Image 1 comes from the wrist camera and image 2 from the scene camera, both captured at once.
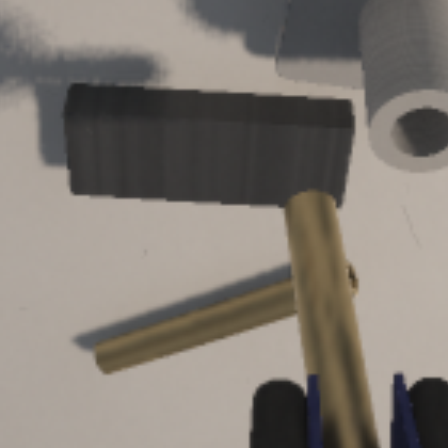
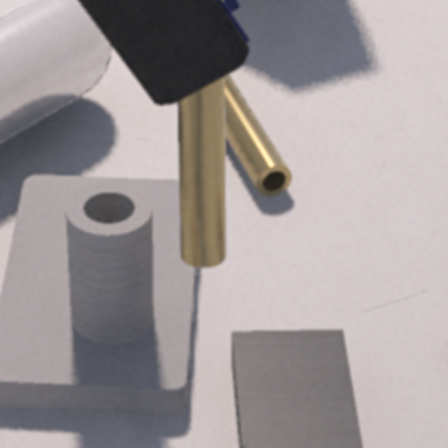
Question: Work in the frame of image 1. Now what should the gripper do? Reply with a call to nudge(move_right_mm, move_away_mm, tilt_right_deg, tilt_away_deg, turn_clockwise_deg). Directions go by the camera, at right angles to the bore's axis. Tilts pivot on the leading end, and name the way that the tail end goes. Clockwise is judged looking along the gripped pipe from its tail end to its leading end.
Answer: nudge(19.6, -15.1, -6, 0, 0)
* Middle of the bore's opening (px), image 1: (423, 132)
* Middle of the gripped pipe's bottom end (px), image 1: (310, 209)
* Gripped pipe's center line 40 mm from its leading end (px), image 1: (341, 408)
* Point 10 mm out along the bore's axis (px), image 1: (430, 177)
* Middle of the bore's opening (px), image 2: (109, 207)
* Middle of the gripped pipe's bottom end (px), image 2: (203, 255)
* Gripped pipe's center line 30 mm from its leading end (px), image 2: (201, 122)
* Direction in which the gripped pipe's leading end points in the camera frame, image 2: [0.06, 0.88, 0.47]
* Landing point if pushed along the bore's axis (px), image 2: (203, 257)
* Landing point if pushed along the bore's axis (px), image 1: (309, 206)

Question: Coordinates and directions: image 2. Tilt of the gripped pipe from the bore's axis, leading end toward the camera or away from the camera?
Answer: Toward

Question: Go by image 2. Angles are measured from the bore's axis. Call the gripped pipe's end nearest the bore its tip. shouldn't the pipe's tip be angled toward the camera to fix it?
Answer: no

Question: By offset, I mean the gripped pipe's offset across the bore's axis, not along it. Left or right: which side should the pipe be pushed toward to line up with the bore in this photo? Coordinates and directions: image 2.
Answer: left

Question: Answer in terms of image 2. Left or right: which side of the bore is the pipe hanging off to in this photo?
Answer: right

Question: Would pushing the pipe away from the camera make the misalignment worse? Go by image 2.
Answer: No
